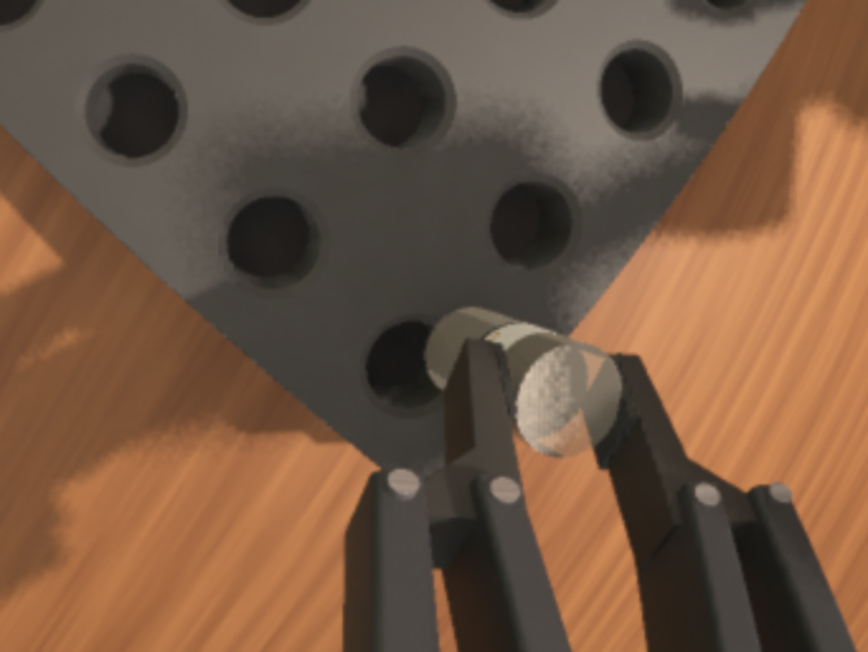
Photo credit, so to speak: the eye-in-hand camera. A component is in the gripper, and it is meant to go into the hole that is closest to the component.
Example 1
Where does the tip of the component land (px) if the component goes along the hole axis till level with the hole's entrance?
(456, 343)
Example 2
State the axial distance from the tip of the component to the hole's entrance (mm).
8.5
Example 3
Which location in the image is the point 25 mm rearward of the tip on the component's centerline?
(511, 372)
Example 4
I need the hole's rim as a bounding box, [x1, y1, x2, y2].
[367, 322, 456, 410]
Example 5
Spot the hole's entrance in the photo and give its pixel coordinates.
(412, 367)
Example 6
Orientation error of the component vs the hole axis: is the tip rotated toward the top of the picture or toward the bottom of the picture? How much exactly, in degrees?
2° down
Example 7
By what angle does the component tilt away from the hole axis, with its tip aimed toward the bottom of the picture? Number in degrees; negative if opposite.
2
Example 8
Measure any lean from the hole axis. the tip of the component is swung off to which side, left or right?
left
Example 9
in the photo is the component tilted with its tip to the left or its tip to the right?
left
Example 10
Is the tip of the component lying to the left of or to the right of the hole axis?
Right
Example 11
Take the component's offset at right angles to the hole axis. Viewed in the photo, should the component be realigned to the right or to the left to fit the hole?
Left
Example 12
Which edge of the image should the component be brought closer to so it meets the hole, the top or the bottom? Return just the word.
bottom
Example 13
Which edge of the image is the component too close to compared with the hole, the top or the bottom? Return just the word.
top
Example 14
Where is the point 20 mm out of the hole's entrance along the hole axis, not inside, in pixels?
(436, 388)
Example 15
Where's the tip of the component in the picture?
(467, 351)
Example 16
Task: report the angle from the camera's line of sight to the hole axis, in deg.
20
